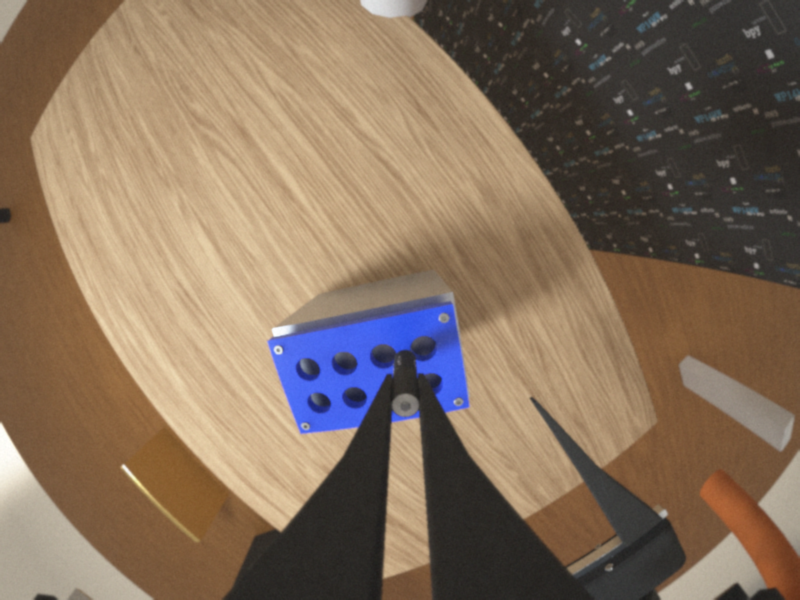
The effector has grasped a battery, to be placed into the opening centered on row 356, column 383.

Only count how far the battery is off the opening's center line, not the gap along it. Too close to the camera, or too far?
Too close.
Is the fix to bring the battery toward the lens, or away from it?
Away from the lens, 1 mm.
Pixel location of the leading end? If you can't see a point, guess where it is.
[405, 359]
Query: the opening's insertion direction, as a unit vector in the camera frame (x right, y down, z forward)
[0.01, -0.20, 0.98]
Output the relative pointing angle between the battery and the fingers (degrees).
0 degrees
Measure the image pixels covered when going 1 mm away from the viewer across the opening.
1.9
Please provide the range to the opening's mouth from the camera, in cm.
16.2 cm
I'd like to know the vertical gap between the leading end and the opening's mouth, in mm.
5 mm
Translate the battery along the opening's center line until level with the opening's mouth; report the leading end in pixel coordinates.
[404, 355]
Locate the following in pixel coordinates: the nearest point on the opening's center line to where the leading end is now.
[383, 360]
